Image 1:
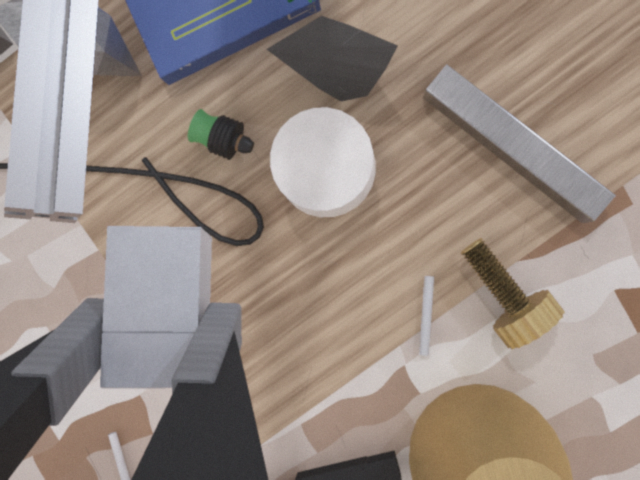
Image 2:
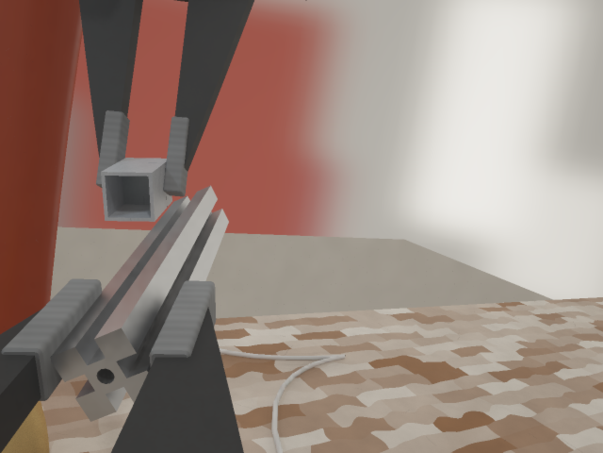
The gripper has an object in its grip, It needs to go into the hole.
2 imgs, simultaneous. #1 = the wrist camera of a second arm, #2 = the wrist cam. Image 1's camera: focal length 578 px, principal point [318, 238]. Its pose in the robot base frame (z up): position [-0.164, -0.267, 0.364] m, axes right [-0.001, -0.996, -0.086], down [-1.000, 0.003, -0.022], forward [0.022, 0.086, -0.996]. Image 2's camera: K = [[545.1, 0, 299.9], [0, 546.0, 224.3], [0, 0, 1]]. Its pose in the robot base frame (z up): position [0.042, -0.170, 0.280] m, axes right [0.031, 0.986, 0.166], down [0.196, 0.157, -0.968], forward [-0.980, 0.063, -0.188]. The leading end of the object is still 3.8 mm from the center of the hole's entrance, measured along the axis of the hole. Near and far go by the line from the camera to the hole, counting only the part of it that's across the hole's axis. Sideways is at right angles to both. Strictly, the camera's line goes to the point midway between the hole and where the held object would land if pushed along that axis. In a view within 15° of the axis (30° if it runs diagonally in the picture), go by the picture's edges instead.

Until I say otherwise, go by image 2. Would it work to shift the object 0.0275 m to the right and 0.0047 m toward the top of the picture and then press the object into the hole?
Not yet. That move goes the wrong way. Turn the object 24.8° clockwise, as seen from its rear end. Shift the object 0.0275 m to the left and 0.0047 m toward the top of the picture. Then push it straight in.

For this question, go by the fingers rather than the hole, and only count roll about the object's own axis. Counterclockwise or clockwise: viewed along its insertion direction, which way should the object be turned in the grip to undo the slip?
It should be turned clockwise in the grip.

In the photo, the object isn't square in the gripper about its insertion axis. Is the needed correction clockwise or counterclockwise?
Clockwise
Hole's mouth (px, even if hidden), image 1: [163, 232]
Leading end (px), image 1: [42, 215]
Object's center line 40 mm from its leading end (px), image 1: [56, 46]
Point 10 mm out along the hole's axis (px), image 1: [165, 186]
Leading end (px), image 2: [201, 211]
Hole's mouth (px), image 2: [128, 197]
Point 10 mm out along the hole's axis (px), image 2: [119, 203]
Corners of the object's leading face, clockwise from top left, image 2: [173, 201], [210, 185], [228, 221], [192, 237]
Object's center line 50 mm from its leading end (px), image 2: [171, 262]
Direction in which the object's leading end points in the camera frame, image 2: [-0.01, -0.31, 0.95]
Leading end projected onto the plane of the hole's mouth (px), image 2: [203, 209]
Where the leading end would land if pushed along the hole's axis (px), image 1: [41, 232]
